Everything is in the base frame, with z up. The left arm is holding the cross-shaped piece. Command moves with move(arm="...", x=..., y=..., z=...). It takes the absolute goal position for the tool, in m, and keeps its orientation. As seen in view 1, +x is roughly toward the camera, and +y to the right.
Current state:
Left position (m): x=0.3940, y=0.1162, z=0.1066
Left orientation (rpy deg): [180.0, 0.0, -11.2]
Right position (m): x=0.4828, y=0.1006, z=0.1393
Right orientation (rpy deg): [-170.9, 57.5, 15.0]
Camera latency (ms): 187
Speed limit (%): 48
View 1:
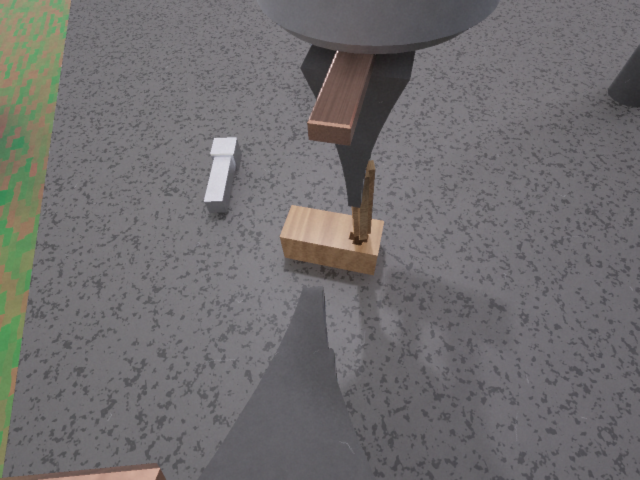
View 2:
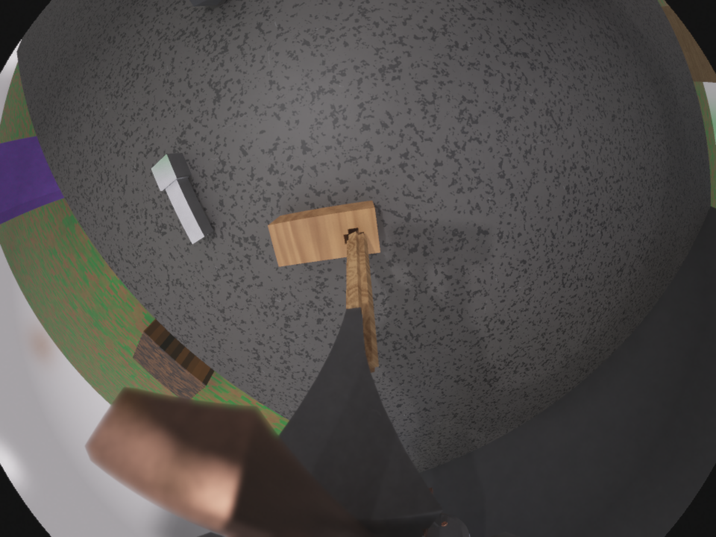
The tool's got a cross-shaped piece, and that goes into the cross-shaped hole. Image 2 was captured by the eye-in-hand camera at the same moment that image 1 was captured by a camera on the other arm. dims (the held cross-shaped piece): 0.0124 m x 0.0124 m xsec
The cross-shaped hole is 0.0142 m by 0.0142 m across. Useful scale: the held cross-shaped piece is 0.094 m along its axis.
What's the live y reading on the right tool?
0.1006 m
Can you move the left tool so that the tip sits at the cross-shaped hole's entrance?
move(arm="left", x=0.3944, y=0.1142, z=0.1000)
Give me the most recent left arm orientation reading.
[180.0, 0.0, -11.2]
